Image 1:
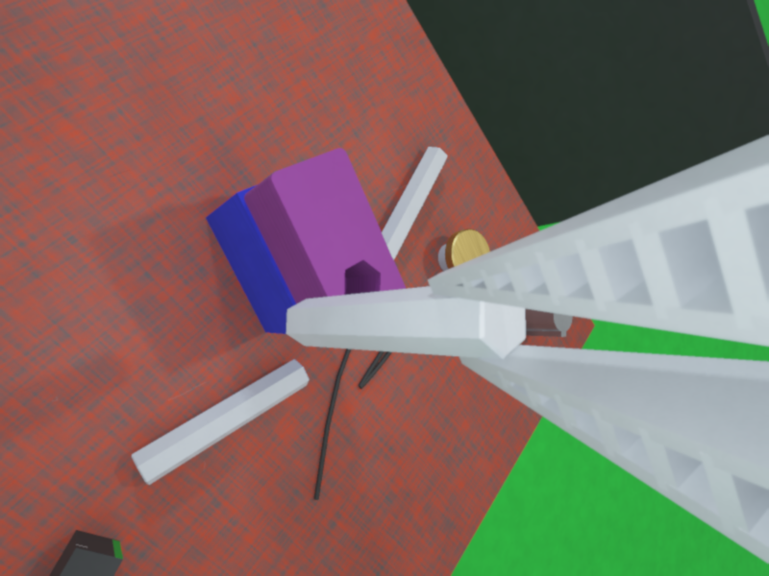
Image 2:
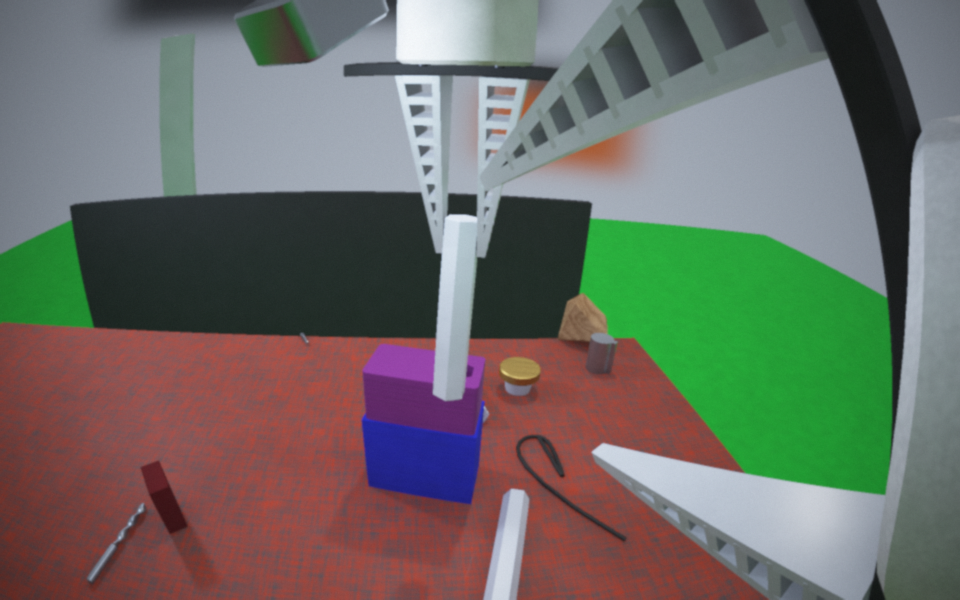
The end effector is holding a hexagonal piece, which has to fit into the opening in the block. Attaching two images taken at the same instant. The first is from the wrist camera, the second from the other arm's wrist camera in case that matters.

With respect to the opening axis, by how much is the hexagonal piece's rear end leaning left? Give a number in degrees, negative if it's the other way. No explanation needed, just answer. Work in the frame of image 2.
-2

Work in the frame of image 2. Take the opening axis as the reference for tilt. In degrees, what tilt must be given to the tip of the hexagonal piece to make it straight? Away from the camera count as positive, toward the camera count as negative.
+4°

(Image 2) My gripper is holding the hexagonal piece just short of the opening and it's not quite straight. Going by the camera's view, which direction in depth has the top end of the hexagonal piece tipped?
Away from the camera

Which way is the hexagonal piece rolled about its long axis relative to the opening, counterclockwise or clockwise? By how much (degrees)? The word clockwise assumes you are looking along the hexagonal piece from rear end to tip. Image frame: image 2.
clockwise, 1°

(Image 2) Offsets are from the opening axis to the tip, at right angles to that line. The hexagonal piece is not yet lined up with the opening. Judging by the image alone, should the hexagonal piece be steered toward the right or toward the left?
Toward the right

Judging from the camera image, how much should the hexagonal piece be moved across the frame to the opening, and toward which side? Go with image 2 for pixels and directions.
5.3 mm toward the right

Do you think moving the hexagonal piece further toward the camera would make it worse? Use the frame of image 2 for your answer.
Yes
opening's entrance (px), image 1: (362, 283)
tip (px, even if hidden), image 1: (304, 322)
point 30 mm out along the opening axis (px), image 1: (399, 278)
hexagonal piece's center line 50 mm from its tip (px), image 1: (373, 321)
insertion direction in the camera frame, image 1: [-0.55, 0.06, 0.83]
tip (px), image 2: (448, 393)
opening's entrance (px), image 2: (458, 370)
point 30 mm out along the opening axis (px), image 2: (460, 330)
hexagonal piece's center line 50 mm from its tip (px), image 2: (454, 316)
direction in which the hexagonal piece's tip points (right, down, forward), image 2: [-0.10, 0.94, 0.33]
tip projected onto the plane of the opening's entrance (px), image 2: (448, 401)
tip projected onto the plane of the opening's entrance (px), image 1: (298, 322)
